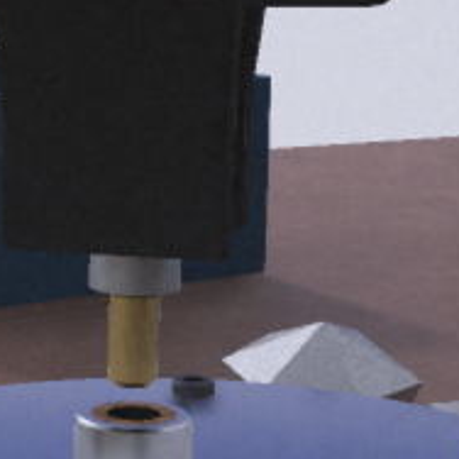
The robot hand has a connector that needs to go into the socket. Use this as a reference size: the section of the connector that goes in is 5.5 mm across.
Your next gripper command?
It's lined up and straight, so slide it straight in.
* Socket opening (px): x=133, y=413
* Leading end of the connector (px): x=132, y=384
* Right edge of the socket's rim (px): x=161, y=414
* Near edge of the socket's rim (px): x=133, y=421
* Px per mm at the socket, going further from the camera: 2.5
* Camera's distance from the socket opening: 21.5 cm
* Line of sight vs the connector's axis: 75 deg
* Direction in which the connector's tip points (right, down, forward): [-0.01, 0.99, 0.14]
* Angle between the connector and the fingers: 0 deg
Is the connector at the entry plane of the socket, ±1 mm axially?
No
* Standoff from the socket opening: 3.3 mm
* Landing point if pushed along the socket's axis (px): x=132, y=413
